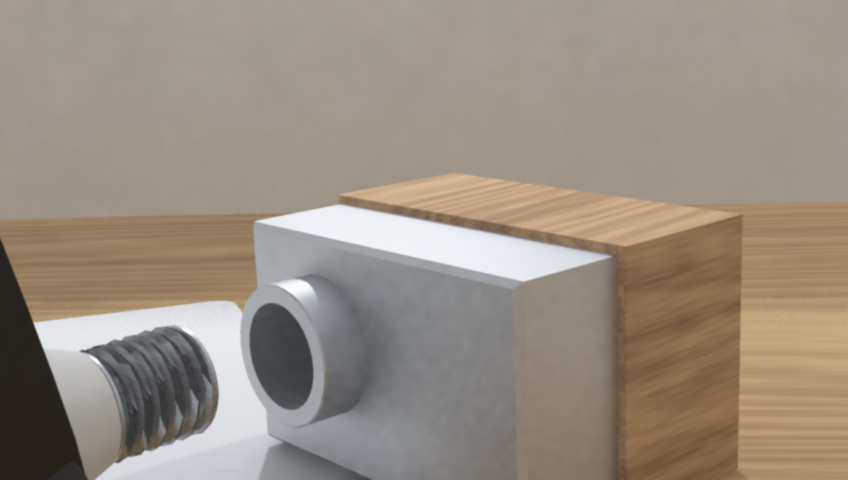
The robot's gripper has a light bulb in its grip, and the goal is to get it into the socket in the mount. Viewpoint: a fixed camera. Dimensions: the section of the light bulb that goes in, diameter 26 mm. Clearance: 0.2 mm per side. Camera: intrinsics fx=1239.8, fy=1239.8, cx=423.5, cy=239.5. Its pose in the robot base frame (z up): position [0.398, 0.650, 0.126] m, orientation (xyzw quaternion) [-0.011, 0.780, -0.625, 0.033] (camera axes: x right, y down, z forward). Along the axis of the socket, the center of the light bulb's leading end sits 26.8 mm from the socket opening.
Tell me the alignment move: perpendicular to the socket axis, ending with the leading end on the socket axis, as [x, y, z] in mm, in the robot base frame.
[1.1, -1.1, -1.8]
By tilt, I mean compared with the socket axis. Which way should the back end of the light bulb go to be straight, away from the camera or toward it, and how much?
Away from the camera, 5 degrees.
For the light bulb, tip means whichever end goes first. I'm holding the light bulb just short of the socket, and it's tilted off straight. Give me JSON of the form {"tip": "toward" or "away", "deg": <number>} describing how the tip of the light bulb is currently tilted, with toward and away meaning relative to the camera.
{"tip": "away", "deg": 5}
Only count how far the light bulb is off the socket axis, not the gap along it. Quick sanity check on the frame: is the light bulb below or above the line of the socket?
Above
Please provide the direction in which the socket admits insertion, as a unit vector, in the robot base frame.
[-0.70, -0.71, 0.00]
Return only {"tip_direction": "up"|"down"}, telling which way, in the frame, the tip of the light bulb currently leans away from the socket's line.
{"tip_direction": "up"}
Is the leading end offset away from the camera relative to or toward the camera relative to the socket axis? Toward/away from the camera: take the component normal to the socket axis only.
toward
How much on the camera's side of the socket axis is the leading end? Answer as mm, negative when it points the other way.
2.0
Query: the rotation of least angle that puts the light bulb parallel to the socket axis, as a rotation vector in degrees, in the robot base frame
[0, 0, -5]
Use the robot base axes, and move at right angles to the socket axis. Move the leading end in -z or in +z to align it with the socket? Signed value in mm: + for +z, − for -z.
-1.8
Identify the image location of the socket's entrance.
(280, 356)
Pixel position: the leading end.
(186, 378)
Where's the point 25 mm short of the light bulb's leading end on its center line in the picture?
(89, 409)
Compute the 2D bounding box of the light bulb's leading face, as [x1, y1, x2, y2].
[155, 327, 218, 428]
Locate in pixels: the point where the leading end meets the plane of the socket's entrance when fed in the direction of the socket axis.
(283, 350)
